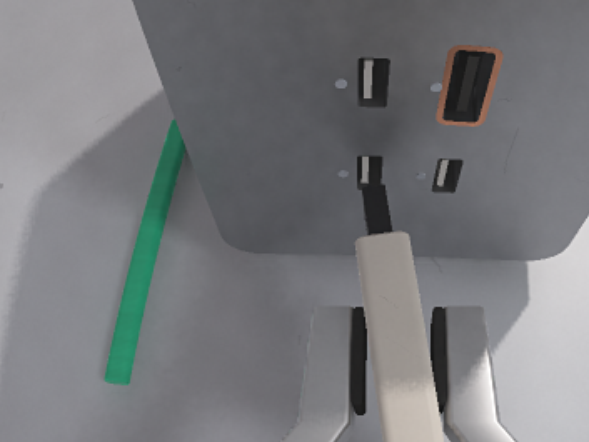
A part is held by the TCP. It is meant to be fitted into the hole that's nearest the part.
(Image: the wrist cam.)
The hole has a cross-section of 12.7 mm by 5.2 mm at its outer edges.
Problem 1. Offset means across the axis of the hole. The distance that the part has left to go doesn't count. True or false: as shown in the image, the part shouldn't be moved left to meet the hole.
False
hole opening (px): (369, 173)
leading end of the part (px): (374, 200)
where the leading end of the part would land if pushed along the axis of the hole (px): (374, 172)
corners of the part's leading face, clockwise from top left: (361, 186), (384, 183), (385, 213), (364, 216)

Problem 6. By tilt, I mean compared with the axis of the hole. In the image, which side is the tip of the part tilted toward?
Left

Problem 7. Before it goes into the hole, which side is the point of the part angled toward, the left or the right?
It's angled toward the left.
